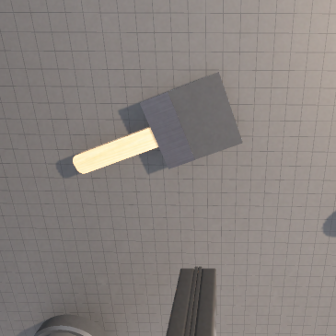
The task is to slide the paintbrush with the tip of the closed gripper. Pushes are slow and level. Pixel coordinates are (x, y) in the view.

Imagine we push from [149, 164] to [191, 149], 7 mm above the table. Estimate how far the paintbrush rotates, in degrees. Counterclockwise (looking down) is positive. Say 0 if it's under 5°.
18
